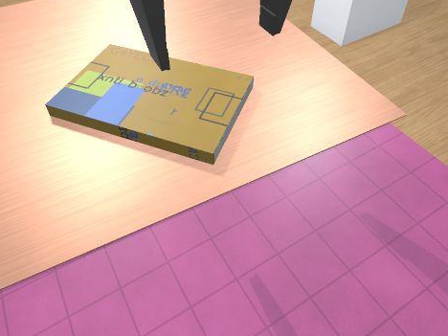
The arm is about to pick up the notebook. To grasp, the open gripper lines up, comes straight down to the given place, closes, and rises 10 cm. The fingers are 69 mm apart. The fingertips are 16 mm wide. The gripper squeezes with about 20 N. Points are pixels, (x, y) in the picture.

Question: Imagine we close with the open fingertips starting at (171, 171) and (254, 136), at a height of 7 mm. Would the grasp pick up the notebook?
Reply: No
